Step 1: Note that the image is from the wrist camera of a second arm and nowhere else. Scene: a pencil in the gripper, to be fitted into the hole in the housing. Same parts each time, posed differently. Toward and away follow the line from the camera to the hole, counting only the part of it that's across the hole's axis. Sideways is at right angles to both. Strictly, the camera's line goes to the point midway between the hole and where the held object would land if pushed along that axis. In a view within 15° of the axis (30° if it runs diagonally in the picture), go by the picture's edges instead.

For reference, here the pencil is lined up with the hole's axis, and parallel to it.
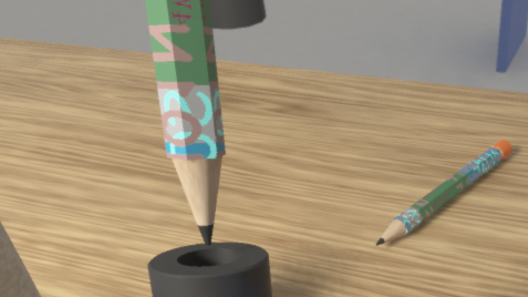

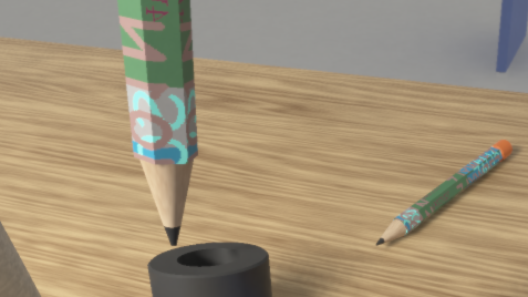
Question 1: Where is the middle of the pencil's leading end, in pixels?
(173, 245)

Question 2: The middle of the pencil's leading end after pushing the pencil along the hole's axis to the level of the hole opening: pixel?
(176, 263)

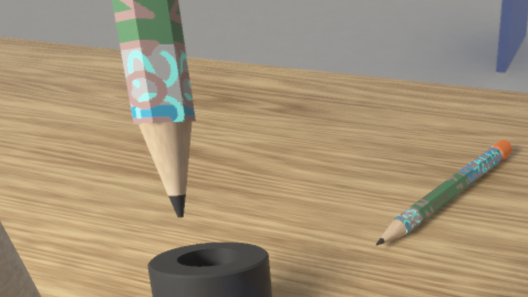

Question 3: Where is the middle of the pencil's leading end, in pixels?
(180, 217)

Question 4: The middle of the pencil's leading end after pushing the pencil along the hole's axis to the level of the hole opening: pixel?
(186, 261)
